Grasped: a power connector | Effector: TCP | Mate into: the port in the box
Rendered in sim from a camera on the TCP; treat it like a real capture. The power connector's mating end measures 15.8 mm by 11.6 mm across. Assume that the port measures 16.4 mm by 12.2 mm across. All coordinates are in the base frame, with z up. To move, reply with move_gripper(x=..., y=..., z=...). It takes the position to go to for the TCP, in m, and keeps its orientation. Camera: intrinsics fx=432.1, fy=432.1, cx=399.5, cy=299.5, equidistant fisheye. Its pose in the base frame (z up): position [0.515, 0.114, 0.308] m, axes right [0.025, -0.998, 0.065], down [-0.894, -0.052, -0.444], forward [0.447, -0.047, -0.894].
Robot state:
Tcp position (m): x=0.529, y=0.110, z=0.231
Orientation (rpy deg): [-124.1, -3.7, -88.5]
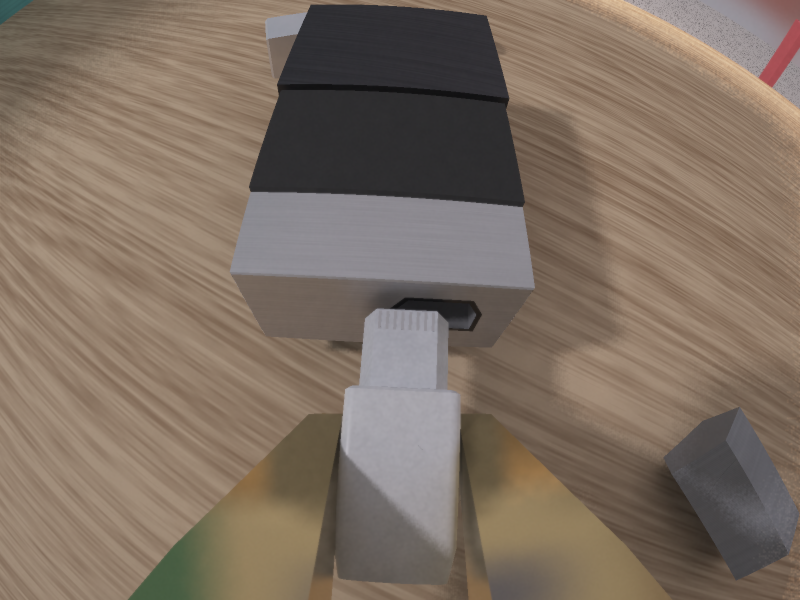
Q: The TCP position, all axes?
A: x=0.529, y=0.110, z=0.231
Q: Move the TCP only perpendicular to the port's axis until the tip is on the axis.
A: move_gripper(x=0.529, y=0.104, z=0.229)
